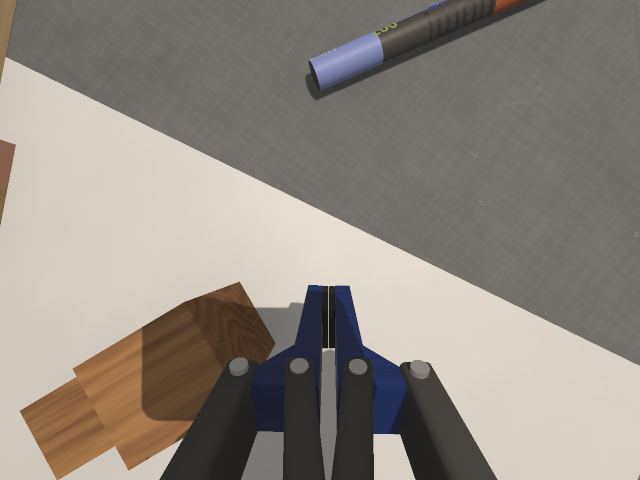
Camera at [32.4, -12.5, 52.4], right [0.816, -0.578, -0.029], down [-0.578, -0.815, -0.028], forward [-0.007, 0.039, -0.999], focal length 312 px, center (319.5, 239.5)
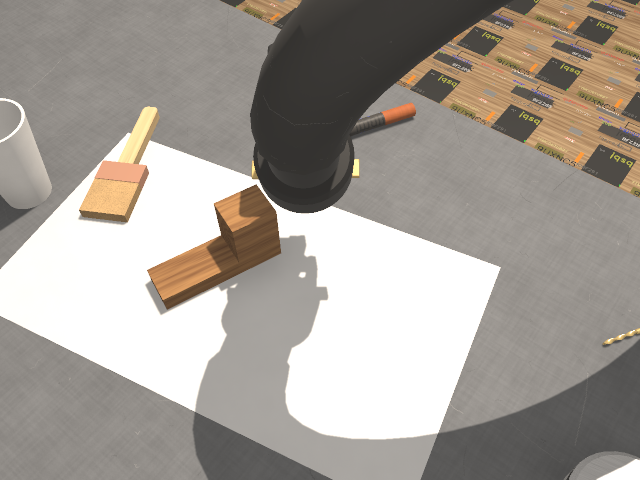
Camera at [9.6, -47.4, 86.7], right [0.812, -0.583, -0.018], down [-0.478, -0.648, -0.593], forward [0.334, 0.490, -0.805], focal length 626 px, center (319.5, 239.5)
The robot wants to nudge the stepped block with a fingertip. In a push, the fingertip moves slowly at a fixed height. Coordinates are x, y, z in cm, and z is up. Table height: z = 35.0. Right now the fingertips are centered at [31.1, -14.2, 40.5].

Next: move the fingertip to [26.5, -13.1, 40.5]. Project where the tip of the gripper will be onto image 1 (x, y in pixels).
[212, 349]

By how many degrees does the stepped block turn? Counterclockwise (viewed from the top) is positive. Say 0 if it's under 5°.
0

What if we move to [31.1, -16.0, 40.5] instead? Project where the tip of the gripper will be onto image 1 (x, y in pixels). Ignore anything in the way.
[355, 343]

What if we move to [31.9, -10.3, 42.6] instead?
[276, 200]
